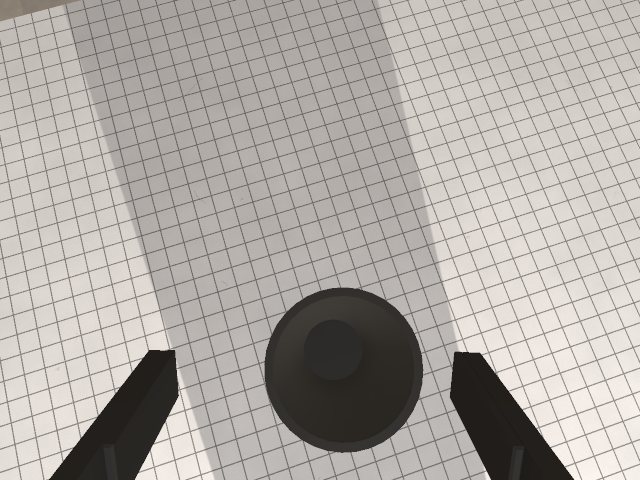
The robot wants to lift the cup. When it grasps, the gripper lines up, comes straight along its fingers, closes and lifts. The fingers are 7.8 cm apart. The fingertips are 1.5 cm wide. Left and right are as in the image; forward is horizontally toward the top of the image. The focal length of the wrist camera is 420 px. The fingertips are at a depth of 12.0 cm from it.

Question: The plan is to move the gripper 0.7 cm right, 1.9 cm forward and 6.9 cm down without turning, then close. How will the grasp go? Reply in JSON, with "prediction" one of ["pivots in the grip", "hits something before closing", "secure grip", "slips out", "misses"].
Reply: {"prediction": "secure grip"}

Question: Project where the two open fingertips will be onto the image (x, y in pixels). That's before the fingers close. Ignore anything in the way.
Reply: [245, 309] and [417, 310]

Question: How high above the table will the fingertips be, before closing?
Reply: 8.1 cm

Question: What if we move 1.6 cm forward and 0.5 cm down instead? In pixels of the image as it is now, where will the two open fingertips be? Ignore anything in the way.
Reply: [186, 314] and [443, 316]

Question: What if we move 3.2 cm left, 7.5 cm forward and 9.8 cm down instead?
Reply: [185, 207] and [328, 209]

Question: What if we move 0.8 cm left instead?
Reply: [148, 372] and [422, 374]

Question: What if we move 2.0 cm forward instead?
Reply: [181, 300] and [447, 302]
